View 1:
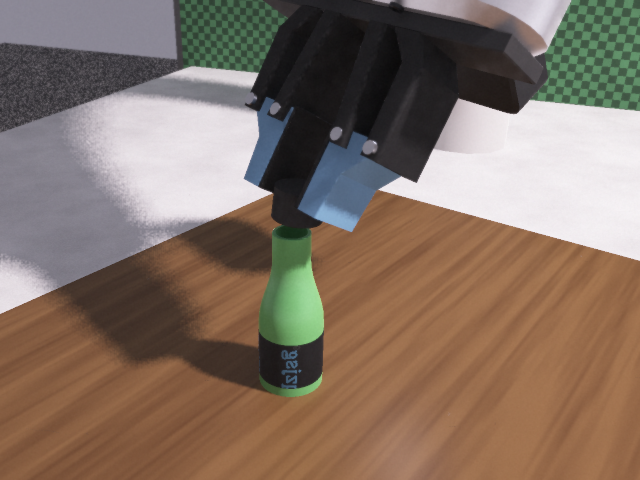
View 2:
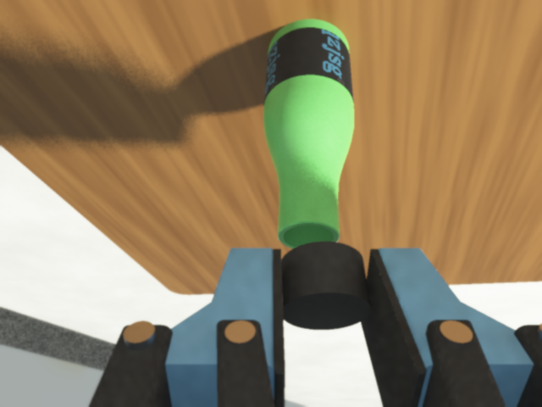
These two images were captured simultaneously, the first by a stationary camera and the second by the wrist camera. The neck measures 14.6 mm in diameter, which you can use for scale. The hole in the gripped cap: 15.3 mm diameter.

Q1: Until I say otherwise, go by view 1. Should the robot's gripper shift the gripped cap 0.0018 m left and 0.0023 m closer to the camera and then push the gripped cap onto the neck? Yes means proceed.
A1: No. That move goes the wrong way. Swing the gripped cap's back end 6° left, pivoting on its leading end. Move the gripped cap 0.0018 m left and 0.0023 m farther from the camera. Then slide it straight on.
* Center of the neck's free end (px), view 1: (291, 231)
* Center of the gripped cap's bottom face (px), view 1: (296, 218)
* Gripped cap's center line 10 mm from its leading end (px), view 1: (300, 192)
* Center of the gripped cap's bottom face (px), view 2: (321, 263)
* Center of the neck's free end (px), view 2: (308, 237)
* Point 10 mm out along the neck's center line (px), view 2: (308, 277)
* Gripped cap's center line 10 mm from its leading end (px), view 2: (324, 304)
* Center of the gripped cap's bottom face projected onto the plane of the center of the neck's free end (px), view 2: (320, 238)
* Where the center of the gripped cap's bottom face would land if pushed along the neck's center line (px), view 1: (296, 234)
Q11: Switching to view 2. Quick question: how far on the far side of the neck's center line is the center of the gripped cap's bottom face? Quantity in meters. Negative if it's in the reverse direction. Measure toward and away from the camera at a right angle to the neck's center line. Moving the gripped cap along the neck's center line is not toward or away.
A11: 0.0004
